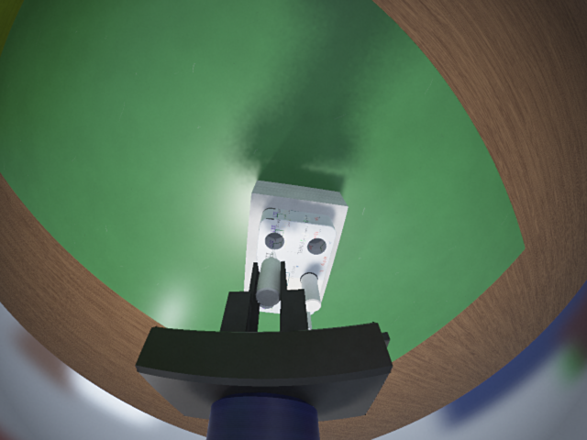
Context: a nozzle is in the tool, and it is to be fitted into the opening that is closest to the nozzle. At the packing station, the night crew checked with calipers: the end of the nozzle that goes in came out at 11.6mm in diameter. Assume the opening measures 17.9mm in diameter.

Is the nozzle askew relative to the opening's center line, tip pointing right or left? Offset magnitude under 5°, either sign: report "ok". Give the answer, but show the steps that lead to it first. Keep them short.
Tip at (273, 251)
50 mm back along its center line: (268, 290)
If it were straight, that would be at (270, 292)
The difference has a component of 1.4 px left
At about 1.55 px/mm, that's 1.4 / 1.55 = 0.9 mm
Its tail end leans asin(0.9 / 50) = 1° that way, so its tip points right
So: ok

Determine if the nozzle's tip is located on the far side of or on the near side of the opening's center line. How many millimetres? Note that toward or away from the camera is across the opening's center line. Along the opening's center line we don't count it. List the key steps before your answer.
Tip at (273, 251), opening at (274, 241)
Gap along the axis ≈ 17.2 mm
Pushed straight in, it lands at (274, 241)
Its miss has a component of 0.1 px to the near side
Scale that way ≈ 0.98 px/mm
Offset = 0.1 / 0.98 = 0.1 mm
So: near side, 0.1 mm
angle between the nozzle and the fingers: 4°
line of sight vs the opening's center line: 30°
